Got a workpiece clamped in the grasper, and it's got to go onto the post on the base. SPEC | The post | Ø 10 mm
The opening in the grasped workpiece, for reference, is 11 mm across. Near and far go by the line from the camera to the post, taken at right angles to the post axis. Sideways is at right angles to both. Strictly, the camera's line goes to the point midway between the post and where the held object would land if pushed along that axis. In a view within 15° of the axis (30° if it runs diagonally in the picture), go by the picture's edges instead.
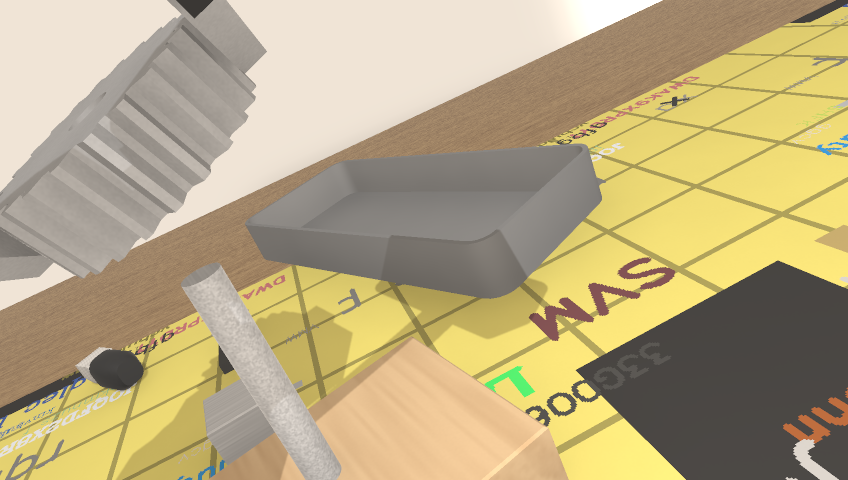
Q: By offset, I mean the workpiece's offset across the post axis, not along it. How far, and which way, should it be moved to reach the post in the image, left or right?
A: 4.8 mm left

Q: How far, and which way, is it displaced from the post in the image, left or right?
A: 4.8 mm right

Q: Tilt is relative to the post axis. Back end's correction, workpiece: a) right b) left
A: a

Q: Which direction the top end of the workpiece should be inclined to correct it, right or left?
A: It should be inclined to the right.

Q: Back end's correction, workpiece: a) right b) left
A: a

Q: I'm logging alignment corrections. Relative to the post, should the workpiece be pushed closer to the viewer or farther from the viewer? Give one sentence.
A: It should be pushed closer to the viewer.

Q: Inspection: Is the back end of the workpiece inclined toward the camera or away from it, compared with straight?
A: The back end is inclined 6° toward the camera.

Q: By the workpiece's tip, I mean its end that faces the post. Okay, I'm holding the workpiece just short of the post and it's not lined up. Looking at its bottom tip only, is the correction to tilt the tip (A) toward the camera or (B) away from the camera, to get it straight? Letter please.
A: A
